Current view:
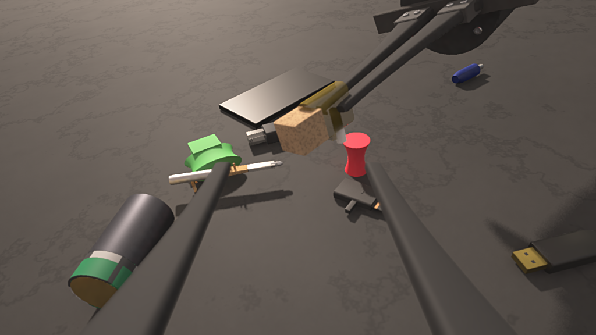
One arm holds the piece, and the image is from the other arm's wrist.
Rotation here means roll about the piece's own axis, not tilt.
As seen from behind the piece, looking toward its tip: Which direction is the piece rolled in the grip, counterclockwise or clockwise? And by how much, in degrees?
counterclockwise, 5°

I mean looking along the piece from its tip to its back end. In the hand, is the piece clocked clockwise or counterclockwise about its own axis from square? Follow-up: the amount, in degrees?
clockwise, 5°

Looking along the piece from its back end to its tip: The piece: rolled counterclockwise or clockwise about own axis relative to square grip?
counterclockwise
